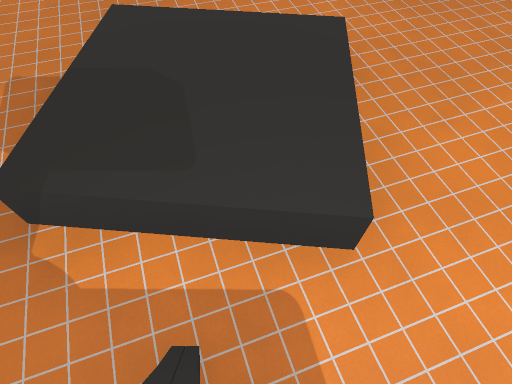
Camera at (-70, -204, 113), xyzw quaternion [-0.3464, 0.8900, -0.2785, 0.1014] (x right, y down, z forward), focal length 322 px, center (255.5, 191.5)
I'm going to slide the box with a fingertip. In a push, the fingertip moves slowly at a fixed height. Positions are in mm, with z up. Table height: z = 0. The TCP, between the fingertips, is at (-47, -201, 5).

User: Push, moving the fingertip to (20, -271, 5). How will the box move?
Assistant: It slides along with almost no turn.

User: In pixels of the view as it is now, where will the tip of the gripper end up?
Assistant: (207, 127)

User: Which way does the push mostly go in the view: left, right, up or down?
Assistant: up

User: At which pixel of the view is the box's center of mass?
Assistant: (210, 104)

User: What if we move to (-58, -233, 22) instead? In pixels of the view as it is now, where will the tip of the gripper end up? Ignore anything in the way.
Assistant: (290, 284)

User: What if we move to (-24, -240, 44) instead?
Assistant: (218, 158)

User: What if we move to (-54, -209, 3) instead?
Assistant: (223, 355)

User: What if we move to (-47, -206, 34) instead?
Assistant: (184, 319)

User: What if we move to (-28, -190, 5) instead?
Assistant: (121, 340)

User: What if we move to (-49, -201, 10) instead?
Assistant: (188, 360)
